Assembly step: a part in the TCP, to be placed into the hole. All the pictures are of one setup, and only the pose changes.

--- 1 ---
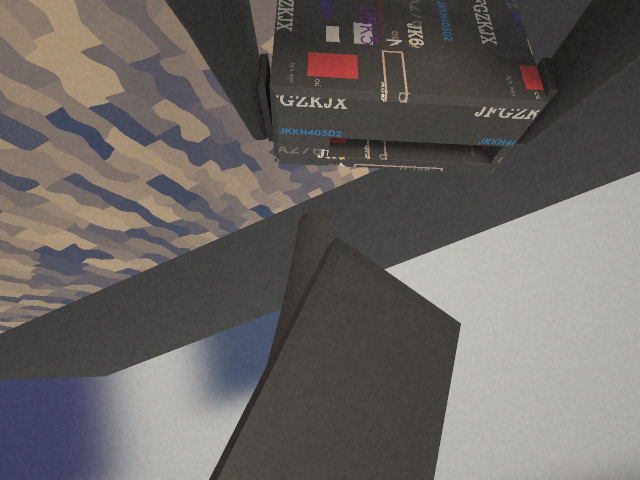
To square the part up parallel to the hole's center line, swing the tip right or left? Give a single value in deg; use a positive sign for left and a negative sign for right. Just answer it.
17
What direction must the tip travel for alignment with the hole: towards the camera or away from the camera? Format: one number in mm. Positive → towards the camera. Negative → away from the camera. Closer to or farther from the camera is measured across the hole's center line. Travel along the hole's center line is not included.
27
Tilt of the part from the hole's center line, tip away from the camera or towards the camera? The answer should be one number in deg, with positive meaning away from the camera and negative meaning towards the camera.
20
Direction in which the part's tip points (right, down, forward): [0.37, -0.69, 0.62]
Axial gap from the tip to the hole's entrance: 40 mm

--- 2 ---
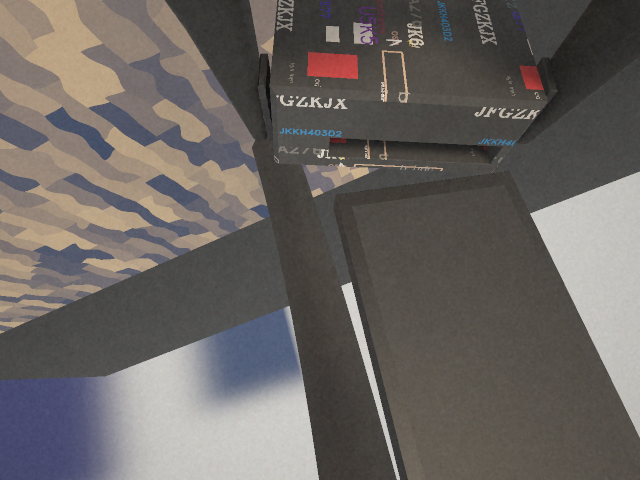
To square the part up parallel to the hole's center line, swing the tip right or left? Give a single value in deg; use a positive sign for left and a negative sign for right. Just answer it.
-11
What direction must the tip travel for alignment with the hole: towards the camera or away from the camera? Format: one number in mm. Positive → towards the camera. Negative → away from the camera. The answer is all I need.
-4
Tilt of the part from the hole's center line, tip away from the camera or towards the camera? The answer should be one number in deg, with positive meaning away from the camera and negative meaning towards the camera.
-4
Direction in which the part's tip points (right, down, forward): [-0.20, -0.89, 0.42]
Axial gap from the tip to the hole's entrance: 18 mm
